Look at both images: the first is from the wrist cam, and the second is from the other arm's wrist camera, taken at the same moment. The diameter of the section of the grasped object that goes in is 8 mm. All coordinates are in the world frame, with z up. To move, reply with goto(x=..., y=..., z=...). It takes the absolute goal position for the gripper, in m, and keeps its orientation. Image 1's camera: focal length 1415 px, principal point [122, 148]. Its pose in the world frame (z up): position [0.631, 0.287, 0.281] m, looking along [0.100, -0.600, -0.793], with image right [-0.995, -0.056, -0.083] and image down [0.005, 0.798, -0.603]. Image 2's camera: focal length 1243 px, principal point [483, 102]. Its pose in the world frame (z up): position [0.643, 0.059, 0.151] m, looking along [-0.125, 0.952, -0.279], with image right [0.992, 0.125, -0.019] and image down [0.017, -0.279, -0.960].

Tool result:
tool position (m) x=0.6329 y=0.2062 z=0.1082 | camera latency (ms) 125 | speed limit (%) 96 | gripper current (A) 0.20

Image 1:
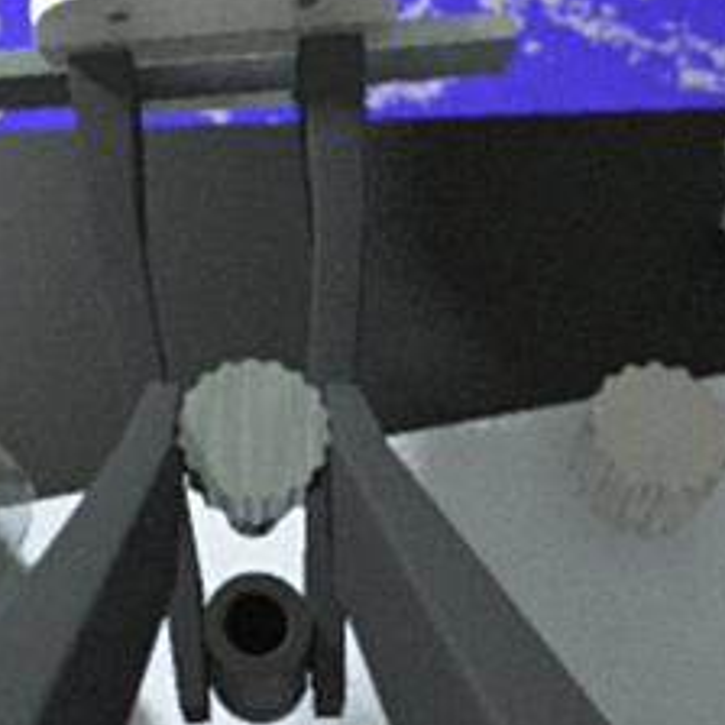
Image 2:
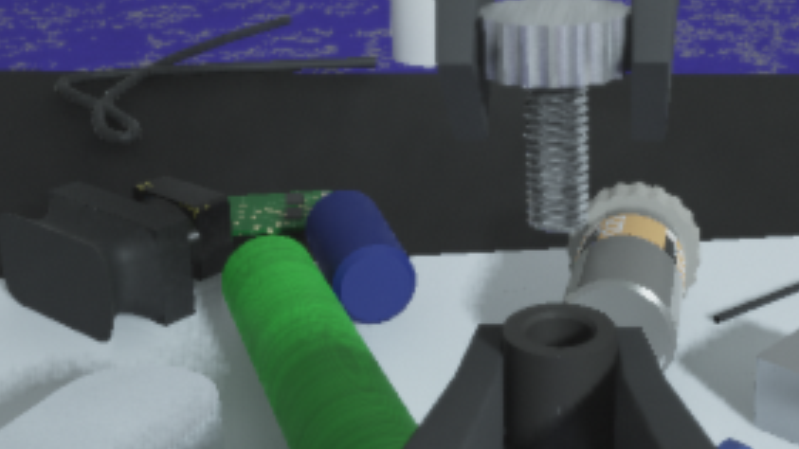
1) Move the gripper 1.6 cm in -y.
goto(x=0.6329, y=0.1902, z=0.1082)
